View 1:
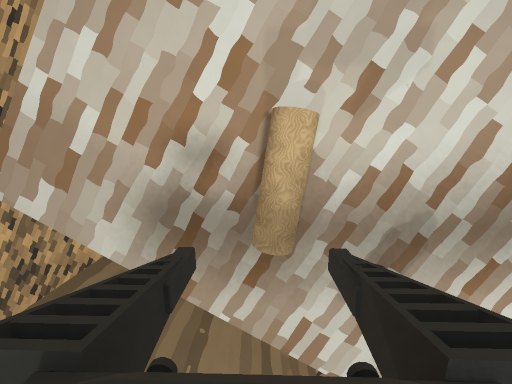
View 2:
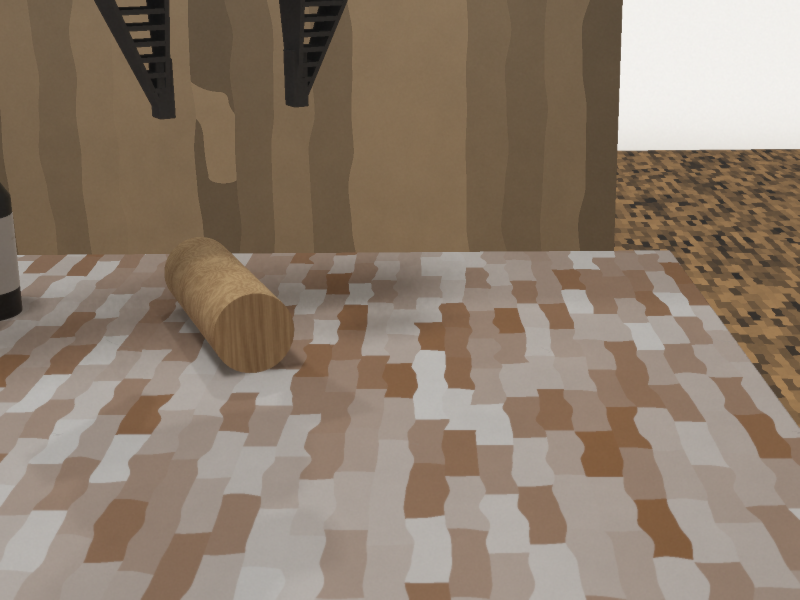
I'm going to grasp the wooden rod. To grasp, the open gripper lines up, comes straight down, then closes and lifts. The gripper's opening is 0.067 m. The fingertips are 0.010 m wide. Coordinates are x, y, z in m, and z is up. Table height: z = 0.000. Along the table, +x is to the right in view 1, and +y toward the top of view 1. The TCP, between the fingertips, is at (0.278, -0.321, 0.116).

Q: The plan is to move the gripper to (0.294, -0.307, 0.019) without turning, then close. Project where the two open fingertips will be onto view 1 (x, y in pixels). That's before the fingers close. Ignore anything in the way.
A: (242, 193) and (314, 193)

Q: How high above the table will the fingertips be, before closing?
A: 0.019 m

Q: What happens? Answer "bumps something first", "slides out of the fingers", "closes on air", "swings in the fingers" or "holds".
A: holds
